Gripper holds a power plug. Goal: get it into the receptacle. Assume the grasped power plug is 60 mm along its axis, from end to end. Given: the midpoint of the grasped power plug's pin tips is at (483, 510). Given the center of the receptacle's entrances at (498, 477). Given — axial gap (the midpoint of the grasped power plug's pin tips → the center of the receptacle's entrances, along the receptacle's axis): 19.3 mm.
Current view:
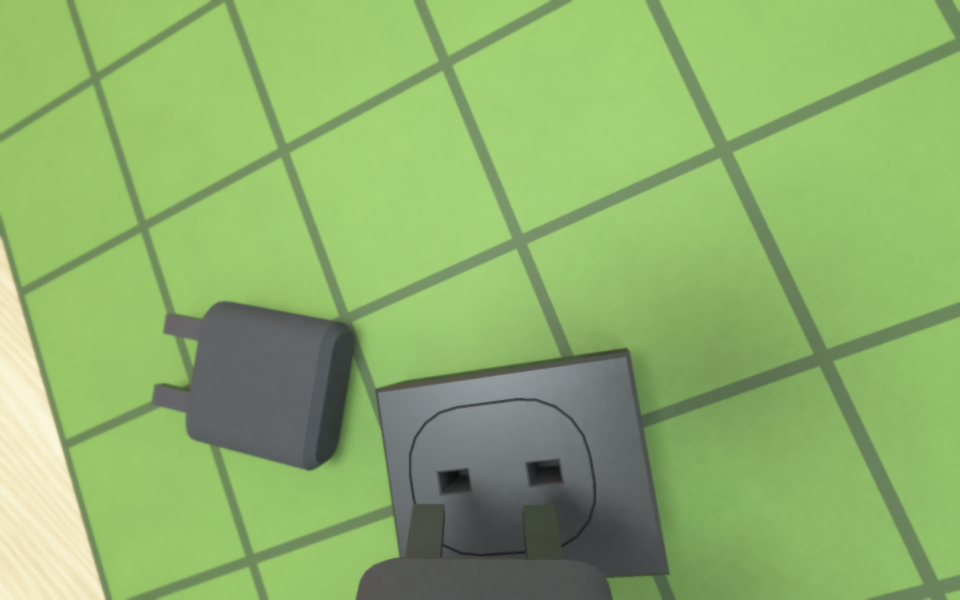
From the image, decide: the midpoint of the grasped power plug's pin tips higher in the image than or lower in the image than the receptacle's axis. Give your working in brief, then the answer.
Tip at (483, 510), receptacle at (498, 477)
Gap along the axis ≈ 19.3 mm
Pushed straight in, it lands at (501, 483)
Its miss has a component of 5.5 px down in the image
Scale that way ≈ 4.27 px/mm
Offset = 5.5 / 4.27 = 1.3 mm
Answer: lower
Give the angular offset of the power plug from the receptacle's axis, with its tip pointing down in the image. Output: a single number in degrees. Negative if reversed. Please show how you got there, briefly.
Tip at (483, 510)
10 mm back along its center line: (483, 550)
If it were straight, that would be at (471, 528)
The difference has a component of 24.4 px down in the image
At about 5.48 px/mm, that's 24.4 / 5.48 = 4.5 mm
Its rear end leans asin(4.5 / 10) = 27° that way, so its tip points up in the image
Answer: -27
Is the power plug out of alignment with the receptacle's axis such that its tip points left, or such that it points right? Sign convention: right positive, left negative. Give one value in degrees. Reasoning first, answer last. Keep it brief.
Tip at (483, 510)
10 mm back along its center line: (483, 550)
If it were straight, that would be at (471, 528)
The difference has a component of 10.5 px right
At about 5.28 px/mm, that's 10.5 / 5.28 = 2.0 mm
Its rear end leans asin(2.0 / 10) = 12° that way, so its tip points left
Answer: -12
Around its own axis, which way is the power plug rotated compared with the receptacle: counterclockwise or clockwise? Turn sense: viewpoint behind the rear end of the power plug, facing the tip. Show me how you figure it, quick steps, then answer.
Across its tip, its midline runs from (413, 509) to (553, 510)
Matched to the receptacle, that would run from (416, 520) to (552, 499)
So it's rolled about 12° clockwise
Answer: clockwise
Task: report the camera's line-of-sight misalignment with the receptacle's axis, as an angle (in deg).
19
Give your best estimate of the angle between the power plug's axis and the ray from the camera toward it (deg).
45
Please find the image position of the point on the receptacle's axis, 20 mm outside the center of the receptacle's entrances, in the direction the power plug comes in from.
(479, 504)
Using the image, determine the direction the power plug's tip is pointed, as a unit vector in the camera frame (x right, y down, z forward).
[0.02, -0.41, 0.91]
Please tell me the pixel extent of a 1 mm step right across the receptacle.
4.2
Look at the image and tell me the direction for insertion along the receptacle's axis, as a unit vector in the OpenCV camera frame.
[0.24, 0.03, 0.97]
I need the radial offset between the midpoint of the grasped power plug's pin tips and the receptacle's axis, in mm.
1.5
